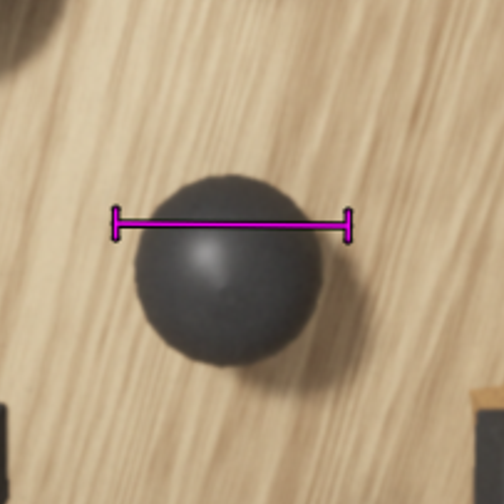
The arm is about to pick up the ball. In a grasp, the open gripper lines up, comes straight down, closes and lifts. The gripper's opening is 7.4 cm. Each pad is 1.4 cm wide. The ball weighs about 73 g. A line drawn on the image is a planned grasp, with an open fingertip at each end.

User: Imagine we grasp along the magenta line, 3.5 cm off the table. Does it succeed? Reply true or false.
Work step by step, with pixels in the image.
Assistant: Open fingertips: (115, 223) and (348, 225)
Way in: clear.
The fingers overlap it by 2.5 cm from their tips.
Width at the pads: 5.7 cm
Once gripped, the pads press on it about 20° from head-on.
Weight: about 73 g
Center of mass: (228, 268), 1.5 cm horizontally from the middle of where it's gripped
The pads can hold that.
Answer: true
